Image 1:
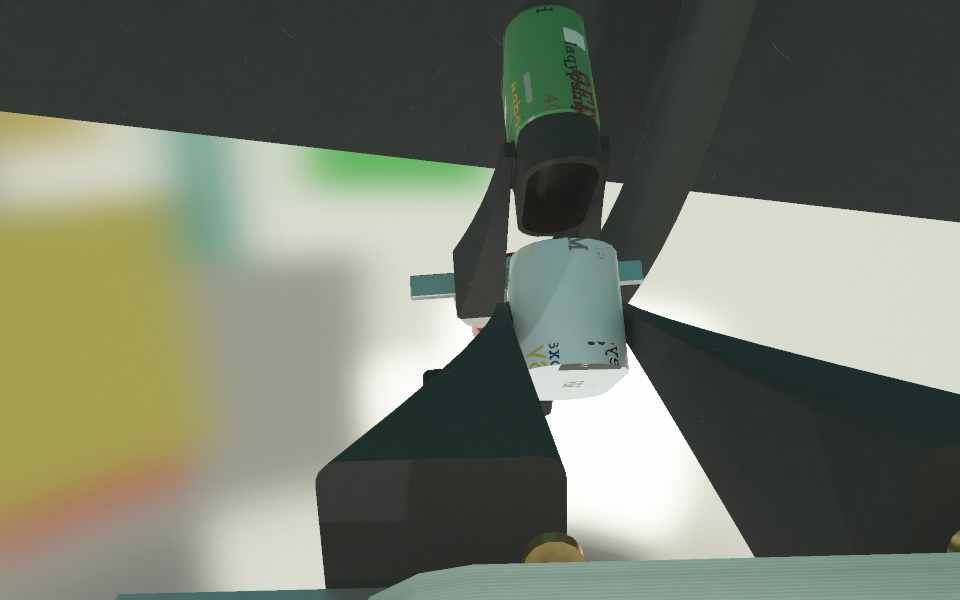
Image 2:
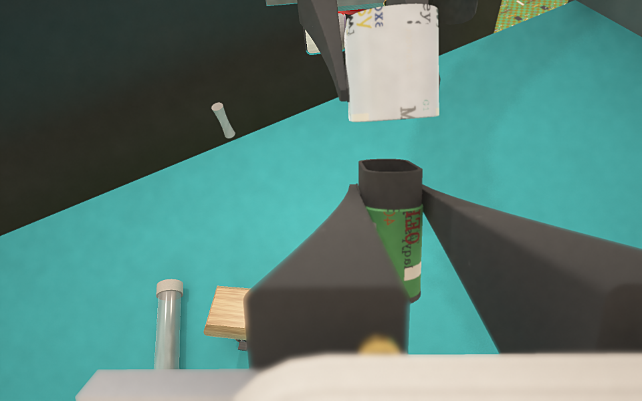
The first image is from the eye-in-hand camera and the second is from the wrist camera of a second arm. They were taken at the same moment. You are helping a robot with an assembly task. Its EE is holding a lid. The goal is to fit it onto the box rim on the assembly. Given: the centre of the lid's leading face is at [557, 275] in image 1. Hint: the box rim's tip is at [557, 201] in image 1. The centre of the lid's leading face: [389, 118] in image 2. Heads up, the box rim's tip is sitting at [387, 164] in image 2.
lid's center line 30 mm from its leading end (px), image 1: [564, 376]
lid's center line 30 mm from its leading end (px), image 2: [386, 32]
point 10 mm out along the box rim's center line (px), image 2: [387, 139]
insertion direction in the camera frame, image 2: [0.02, 0.98, 0.21]
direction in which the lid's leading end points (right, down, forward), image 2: [0.07, 0.98, 0.21]
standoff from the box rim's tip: 18.4 mm
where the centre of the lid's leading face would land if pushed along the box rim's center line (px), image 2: [388, 168]
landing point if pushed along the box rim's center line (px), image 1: [550, 219]
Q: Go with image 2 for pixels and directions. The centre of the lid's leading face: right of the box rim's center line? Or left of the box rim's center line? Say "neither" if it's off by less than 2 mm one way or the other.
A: neither
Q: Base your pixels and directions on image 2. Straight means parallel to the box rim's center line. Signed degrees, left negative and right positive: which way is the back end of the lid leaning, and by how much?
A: -3°
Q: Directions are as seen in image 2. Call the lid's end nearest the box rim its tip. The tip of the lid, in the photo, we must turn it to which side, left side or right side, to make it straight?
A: left
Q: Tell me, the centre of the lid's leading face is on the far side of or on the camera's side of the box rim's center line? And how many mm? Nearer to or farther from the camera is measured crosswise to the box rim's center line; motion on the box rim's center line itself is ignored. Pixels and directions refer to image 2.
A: camera's side, 10.6 mm
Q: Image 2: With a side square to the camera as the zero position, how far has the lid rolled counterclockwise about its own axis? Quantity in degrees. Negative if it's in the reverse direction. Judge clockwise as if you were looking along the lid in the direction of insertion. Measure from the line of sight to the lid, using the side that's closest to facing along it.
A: 8
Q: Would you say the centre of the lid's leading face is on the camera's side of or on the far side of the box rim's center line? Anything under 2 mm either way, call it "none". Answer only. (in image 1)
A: far side
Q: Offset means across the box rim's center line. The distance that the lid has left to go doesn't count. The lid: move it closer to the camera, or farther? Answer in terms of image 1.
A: Closer
